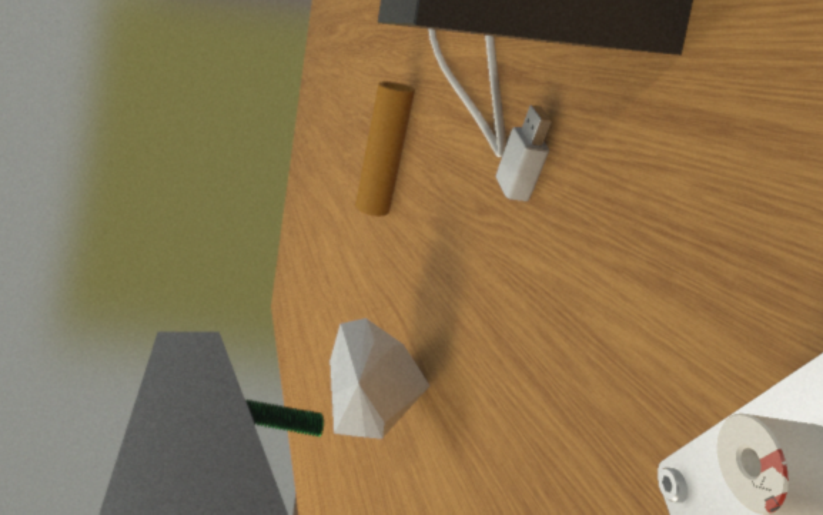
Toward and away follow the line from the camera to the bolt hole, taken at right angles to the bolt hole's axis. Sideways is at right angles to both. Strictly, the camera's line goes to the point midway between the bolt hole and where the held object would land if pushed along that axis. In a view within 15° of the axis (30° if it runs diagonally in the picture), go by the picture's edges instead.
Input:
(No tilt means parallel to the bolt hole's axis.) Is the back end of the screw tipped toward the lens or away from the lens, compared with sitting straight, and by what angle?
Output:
Toward the lens, 9°
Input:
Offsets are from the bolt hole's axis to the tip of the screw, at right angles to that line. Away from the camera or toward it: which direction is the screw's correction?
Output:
Away from the camera.
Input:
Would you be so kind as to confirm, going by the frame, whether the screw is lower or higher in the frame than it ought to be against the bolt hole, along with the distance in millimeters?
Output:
Lower, 4.5 mm
